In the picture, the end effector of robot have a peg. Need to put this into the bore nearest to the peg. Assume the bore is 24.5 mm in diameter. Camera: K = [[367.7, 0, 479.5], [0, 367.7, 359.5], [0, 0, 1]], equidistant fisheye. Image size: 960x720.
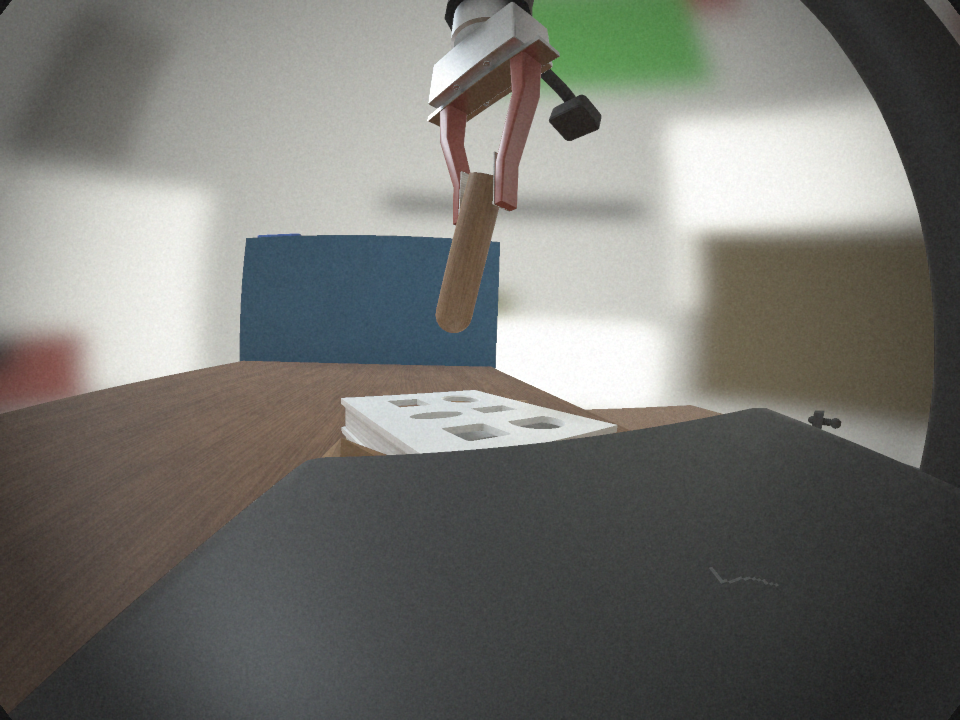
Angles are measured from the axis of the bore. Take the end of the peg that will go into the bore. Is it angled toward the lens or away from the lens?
Away from the lens

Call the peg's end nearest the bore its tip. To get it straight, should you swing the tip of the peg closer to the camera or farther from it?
closer

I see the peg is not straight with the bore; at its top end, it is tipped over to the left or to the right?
It is tipped to the right.

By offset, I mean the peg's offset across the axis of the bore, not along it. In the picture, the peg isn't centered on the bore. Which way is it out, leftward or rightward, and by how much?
Leftward, 8 mm

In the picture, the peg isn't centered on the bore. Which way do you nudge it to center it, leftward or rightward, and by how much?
Rightward, 8 mm
